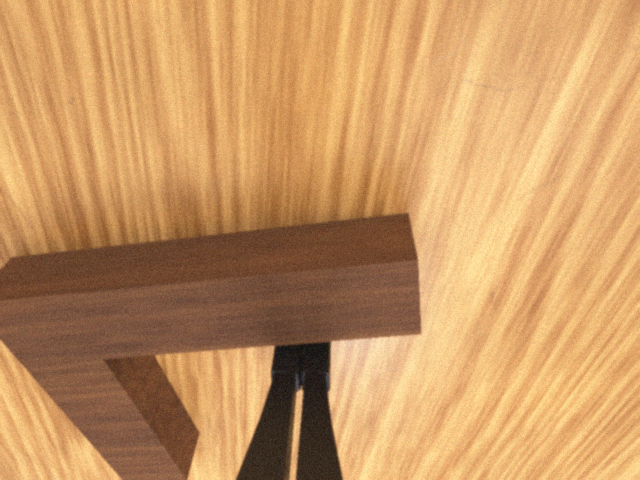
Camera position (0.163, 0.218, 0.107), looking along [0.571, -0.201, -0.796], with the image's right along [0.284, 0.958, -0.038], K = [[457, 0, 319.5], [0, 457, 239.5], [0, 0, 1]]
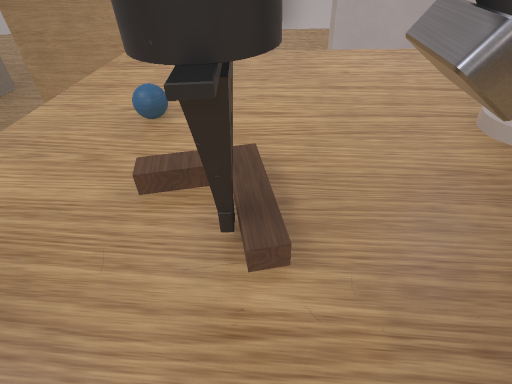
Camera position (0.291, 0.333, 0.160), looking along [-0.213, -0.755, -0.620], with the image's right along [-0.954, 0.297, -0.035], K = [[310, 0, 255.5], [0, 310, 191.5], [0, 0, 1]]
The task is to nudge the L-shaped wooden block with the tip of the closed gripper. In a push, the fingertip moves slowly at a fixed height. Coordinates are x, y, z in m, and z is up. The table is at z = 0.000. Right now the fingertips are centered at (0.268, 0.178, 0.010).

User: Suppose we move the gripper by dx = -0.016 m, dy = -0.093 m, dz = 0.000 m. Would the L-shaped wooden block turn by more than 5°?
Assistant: No

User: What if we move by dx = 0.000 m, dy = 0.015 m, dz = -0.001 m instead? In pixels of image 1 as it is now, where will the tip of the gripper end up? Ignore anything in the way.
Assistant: (349, 324)

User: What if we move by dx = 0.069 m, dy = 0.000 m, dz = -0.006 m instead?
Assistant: (357, 432)

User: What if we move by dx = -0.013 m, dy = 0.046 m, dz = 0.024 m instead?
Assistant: (465, 343)

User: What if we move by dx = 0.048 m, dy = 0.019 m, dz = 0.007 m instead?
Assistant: (395, 428)
